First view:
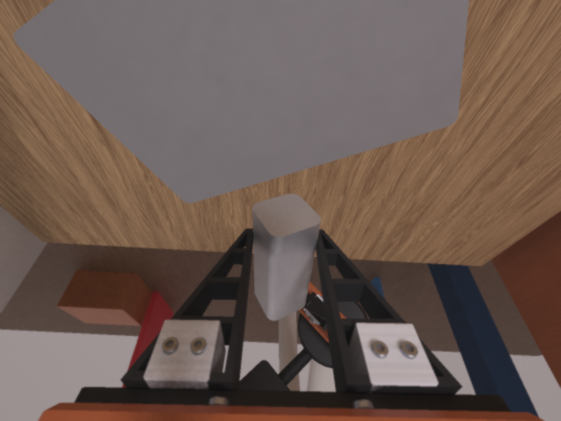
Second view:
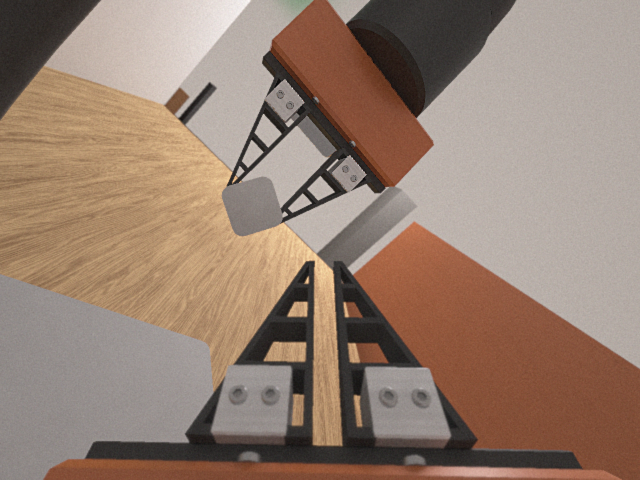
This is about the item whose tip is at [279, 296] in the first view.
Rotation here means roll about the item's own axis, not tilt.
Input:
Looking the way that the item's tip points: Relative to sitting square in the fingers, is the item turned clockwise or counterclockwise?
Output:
counterclockwise

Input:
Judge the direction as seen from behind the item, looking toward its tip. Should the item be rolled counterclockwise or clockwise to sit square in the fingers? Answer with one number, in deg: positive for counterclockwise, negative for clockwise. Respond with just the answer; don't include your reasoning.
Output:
-28

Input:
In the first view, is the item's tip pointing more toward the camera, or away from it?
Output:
away
